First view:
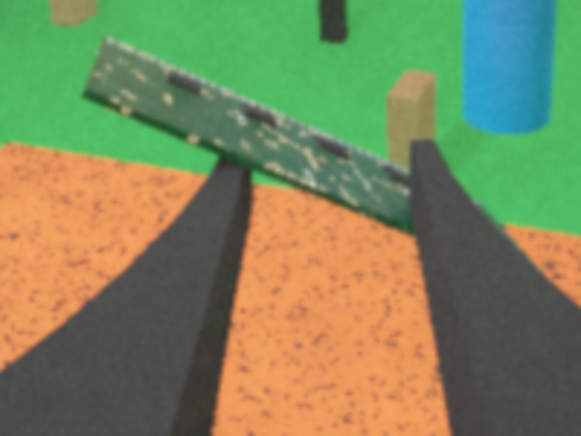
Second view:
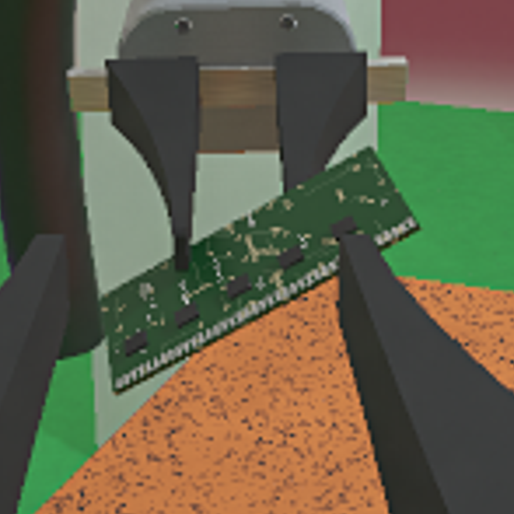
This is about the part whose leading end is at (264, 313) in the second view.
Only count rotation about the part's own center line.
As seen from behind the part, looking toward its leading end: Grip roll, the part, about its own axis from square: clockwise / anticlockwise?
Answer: Clockwise
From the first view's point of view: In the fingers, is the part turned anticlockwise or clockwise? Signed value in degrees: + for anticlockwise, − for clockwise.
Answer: -27
